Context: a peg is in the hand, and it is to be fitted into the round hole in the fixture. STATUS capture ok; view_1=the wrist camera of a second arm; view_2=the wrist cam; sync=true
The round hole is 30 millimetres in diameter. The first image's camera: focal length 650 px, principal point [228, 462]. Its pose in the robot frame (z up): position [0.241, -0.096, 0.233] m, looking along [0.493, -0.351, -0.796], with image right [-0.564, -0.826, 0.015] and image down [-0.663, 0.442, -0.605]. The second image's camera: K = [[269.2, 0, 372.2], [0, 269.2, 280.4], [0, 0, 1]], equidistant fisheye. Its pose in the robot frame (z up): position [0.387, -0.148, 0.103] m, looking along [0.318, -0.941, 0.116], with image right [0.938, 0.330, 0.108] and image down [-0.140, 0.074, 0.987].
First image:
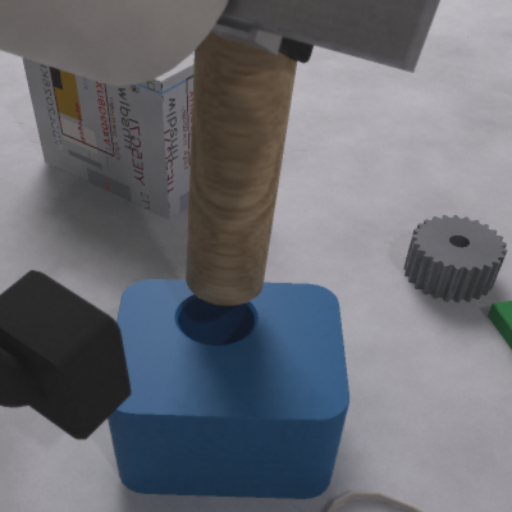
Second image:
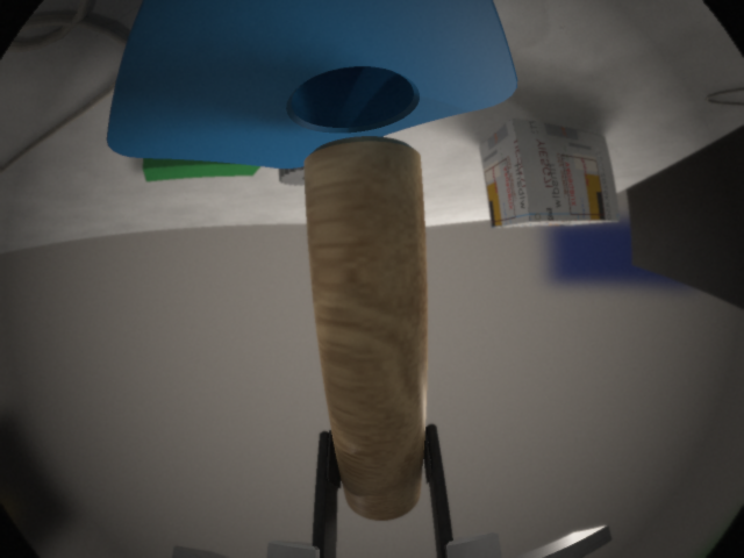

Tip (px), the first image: [224, 284]
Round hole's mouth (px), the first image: [216, 316]
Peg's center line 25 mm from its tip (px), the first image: [229, 225]
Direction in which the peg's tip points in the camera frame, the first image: [-0.08, 0.61, 0.79]
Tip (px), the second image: [361, 153]
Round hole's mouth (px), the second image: [353, 106]
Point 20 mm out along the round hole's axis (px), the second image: [361, 180]
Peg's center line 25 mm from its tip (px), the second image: [367, 250]
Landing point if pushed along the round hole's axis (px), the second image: [357, 116]
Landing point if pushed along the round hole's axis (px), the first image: [224, 308]

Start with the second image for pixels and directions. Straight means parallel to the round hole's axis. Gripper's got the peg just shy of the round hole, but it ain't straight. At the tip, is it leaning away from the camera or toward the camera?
Toward

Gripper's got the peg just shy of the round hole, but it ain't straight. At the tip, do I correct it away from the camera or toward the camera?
Away

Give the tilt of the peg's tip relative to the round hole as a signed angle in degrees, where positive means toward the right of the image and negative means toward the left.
+2.9°

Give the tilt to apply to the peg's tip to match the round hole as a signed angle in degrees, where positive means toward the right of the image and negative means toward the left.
-2.9°

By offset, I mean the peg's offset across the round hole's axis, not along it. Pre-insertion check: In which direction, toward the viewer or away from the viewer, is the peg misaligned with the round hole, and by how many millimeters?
Away from the viewer, 6 mm

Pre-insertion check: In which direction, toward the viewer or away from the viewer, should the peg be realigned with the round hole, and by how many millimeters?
Toward the viewer, 6 mm

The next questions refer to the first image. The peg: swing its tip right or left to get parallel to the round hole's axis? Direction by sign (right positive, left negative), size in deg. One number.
+4.0

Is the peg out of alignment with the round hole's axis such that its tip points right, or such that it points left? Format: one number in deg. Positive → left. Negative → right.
+4.0
